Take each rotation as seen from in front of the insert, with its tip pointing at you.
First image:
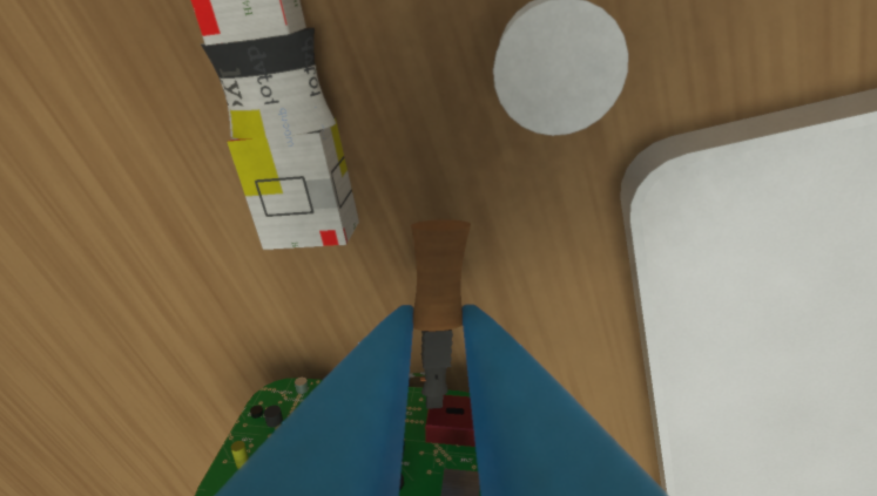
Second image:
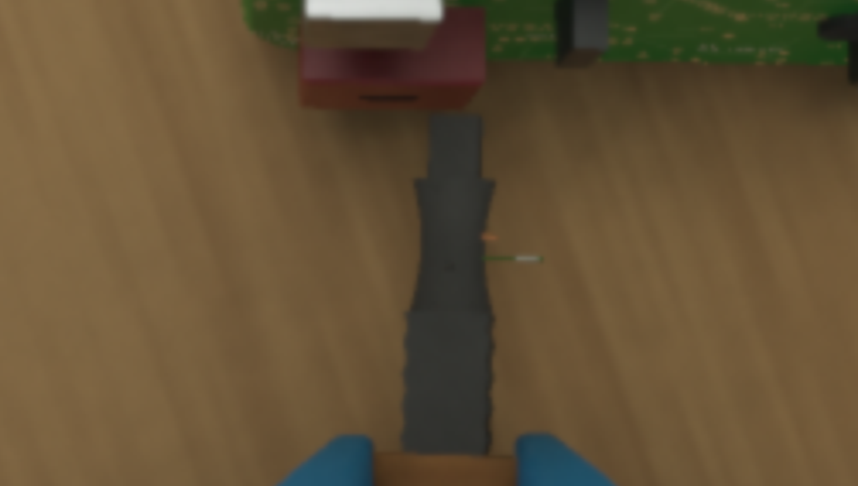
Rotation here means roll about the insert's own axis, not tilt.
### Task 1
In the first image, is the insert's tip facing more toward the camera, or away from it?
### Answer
Away
